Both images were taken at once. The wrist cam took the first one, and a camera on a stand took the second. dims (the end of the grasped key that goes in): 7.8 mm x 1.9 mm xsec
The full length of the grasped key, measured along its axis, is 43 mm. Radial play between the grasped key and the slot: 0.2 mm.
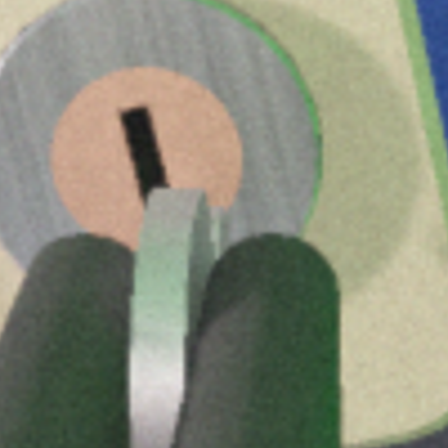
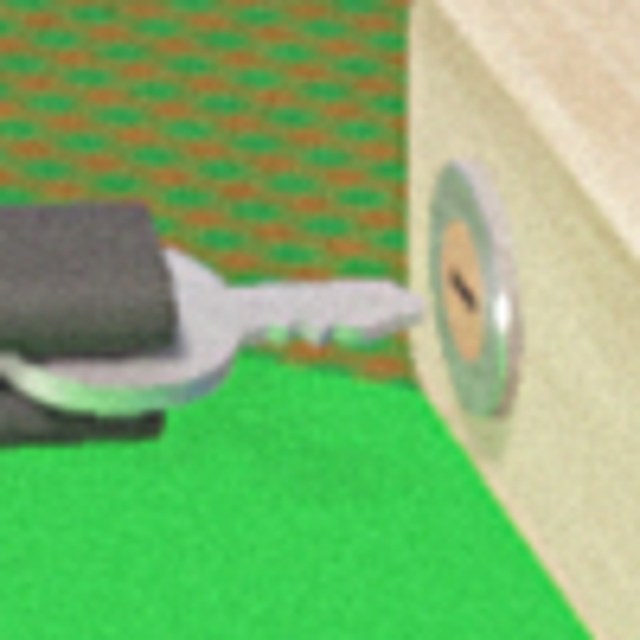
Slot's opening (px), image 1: [146, 160]
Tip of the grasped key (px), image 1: [216, 223]
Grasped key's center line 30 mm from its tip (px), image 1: [179, 387]
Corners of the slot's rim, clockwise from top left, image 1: [117, 110], [148, 103], [175, 209], [145, 216]
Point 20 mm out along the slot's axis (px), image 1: [130, 243]
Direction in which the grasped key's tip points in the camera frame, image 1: [0.00, -0.37, 0.93]
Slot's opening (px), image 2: [463, 290]
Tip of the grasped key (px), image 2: [423, 311]
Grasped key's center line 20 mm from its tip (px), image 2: [221, 320]
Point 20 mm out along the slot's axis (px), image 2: [262, 312]
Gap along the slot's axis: 2.6 mm
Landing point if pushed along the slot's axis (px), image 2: [448, 308]
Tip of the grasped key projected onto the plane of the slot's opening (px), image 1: [217, 212]

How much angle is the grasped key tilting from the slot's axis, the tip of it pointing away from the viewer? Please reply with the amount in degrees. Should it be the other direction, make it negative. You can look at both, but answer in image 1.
-3

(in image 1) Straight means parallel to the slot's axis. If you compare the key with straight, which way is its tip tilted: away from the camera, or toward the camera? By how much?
Toward the camera, 3 degrees

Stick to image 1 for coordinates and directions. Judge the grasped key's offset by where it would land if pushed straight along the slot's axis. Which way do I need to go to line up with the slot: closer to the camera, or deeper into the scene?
Closer to the camera.

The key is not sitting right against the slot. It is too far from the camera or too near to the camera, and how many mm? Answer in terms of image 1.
Too far from the camera, by 3.2 mm.

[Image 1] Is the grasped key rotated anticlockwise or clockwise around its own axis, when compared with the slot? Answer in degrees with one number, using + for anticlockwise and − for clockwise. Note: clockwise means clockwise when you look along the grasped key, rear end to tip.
-12

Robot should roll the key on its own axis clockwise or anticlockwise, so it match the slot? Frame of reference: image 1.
anticlockwise
